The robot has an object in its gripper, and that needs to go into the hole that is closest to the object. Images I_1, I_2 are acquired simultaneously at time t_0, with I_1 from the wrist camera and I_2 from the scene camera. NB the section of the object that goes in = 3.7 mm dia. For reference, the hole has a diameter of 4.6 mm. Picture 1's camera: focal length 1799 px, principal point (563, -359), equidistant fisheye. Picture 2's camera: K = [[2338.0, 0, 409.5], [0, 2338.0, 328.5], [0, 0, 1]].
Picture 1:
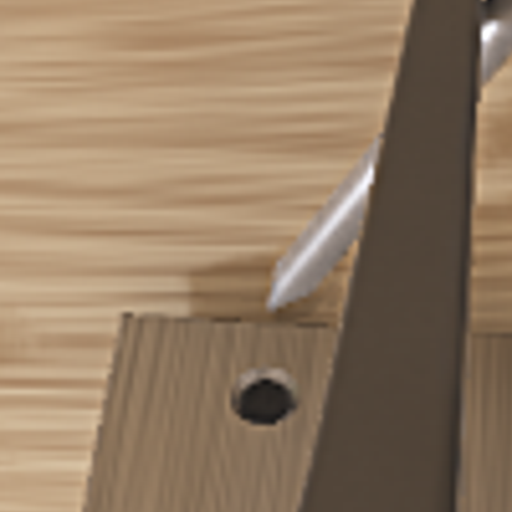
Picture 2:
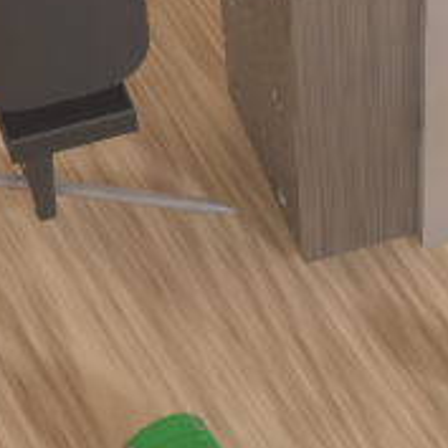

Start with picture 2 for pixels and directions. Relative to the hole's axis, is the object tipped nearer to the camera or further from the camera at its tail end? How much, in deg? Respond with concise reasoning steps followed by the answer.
If it were straight, the object would be seen about 81° from end-on
It's seen about 96° from end-on
Its tail end leans 96 - 81 = 15° further from the camera, so its tip points nearer to the camera
=> 15 degrees further

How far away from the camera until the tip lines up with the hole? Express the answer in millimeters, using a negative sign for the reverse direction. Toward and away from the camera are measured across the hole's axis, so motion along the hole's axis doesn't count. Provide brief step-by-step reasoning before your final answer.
Picture 2: tip at (236, 210), hole at (282, 195)
Picture 1: tip at (270, 306), hole at (264, 396)
Let g be the gap along the axis, d the offset away from picture 2's camera, and s the offset downward in picture 2
s ≈ 0.4 mm
In picture 2 it looks 10.6 mm out along the axis: 0.98 g + 0.18 d = 10.6
In picture 1 it looks 1.7 mm across the axis (right is positive): 0.8 d - 0.6 s = 1.7
Solving: g = 10.4 mm, d = 2.4 mm
=> -2.4

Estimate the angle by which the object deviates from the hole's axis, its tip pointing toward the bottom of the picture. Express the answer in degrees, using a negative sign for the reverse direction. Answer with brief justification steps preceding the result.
Tip at (236, 210)
50 mm back along its center line: (12, 181)
If it were straight, that would be at (15, 271)
The difference has a component of 89.0 px toward the top of the picture
At about 4.59 px/mm, that's 89.0 / 4.59 = 19.4 mm
Its tail end leans asin(19.4 / 50) = 23° that way, so its tip points toward the bottom of the picture
=> 23

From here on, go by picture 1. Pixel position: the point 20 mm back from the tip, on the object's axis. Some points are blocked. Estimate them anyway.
(371, 184)

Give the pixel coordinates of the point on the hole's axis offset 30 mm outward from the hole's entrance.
(228, 169)

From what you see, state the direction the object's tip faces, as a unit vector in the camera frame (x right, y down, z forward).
[-0.48, 0.70, 0.52]

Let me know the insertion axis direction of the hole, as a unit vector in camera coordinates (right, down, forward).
[-0.03, 0.84, 0.54]

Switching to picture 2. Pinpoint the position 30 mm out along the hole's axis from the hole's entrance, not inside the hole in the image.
(151, 232)

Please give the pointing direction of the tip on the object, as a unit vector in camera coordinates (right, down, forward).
[0.99, 0.13, -0.02]

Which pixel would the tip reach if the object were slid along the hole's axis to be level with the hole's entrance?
(280, 198)

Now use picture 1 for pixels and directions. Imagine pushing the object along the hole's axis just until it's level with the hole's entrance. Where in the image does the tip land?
(281, 376)
